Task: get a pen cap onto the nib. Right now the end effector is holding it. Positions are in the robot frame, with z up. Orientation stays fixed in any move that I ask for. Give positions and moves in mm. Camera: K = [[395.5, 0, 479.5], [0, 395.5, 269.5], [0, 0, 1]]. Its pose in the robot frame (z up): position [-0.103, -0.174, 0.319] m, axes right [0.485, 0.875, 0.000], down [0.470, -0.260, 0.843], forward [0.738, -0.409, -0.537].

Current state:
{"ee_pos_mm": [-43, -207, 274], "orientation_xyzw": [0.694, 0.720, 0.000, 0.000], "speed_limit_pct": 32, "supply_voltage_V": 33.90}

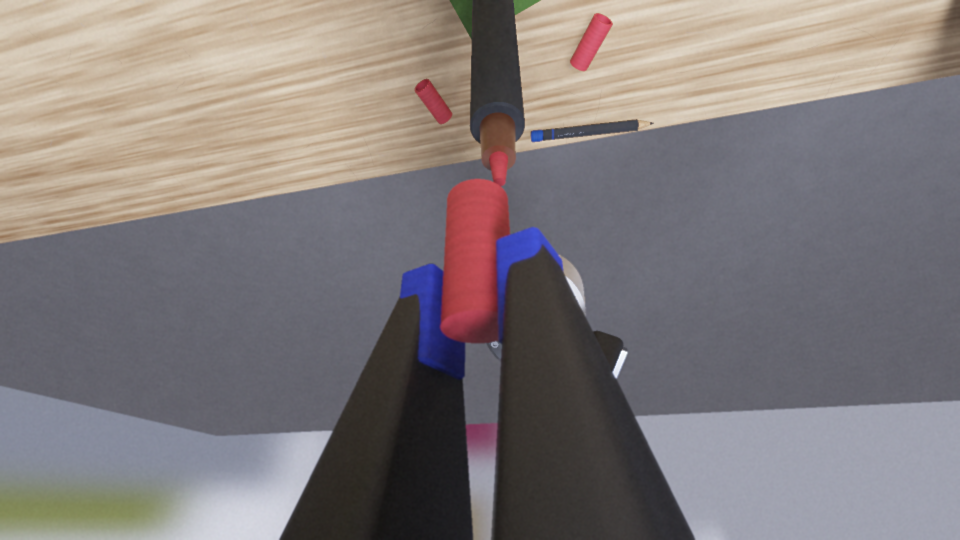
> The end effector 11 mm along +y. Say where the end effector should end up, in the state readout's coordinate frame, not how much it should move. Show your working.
Now at [-43, -207, 274]
Move by [0, 11, 0]
x: -43 + 0 = -43
y: -207 + 11 = -196
z: 274 + 0 = 274
Answer: [-43, -196, 274]
